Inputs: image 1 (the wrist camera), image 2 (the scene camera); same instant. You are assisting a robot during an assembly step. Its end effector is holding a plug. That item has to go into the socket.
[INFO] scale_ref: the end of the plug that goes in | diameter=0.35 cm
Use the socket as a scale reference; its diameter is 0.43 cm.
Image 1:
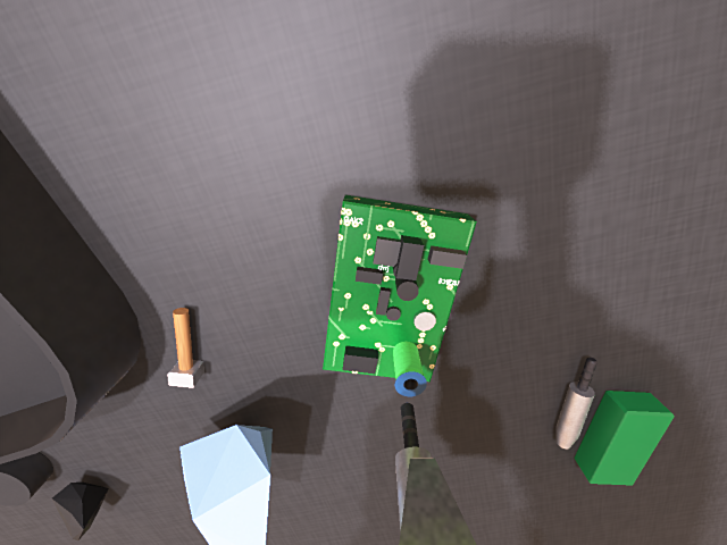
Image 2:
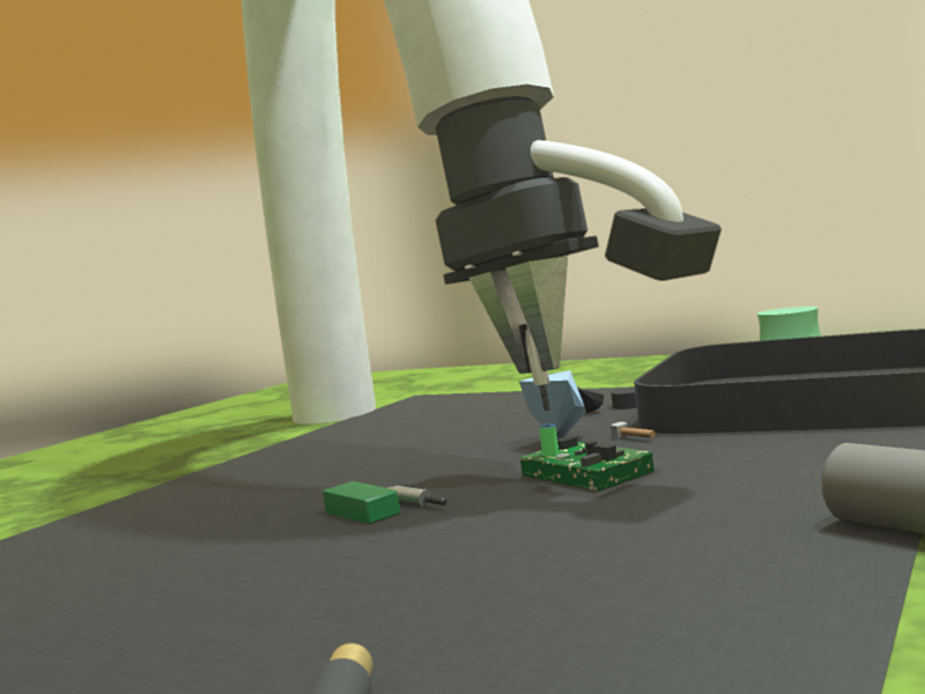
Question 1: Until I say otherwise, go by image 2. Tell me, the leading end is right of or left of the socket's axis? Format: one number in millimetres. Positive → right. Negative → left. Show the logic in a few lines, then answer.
Leading end at [547, 410], socket at [547, 426]
Gap along the axis ≈ 7.8 mm
Pushed straight in, it lands at [549, 425]
Its miss has a component of 2.5 px right
Scale that way ≈ 1.94 px/mm
Offset = 2.5 / 1.94 = 1.3 mm
Answer: +1.3

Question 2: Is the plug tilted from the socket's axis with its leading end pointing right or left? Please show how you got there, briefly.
Leading end at [547, 410]
30 mm back along its center line: [535, 353]
If it were straight, that would be at [540, 353]
The difference has a component of 4.5 px left
At about 1.95 px/mm, that's 4.5 / 1.95 = 2.3 mm
Its tail end leans asin(2.3 / 30) = 4° that way, so its leading end points right
Answer: Right

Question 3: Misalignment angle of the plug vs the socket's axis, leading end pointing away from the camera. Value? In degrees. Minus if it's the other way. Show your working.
If it were straight, the plug would be seen about 80° from end-on
It's seen about 84° from end-on
Its tail end leans 84 - 80 = 4° away from the camera, so its leading end points toward the camera
Answer: -4

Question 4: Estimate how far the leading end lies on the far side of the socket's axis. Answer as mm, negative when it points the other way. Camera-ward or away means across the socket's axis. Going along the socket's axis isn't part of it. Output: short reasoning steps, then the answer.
Image 2: leading end at [547, 410], socket at [547, 426]
Image 1: leading end at [406, 405], socket at [410, 384]
Let g be the gap along the axis, d the offset away from image 2's camera, and s the offset to the right in image 2
s ≈ 1.3 mm
In image 2 it looks 8.0 mm out along the axis: 0.98 g + 0.2 d = 8.0
In image 1 it looks -2.0 mm across the axis (right is positive): -0.85 d - 0.52 s = -2.0
Solving: g = 7.8 mm, d = 1.6 mm
Answer: +1.6
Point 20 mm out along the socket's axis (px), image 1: [421, 446]
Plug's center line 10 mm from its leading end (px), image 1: [411, 441]
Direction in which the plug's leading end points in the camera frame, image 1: [-0.01, -0.49, 0.87]
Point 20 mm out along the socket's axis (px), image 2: [542, 388]
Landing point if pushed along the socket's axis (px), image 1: [403, 384]

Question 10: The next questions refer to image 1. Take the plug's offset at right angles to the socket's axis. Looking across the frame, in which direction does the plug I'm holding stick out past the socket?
To the left.

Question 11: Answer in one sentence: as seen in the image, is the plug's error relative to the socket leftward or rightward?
Its error is leftward.
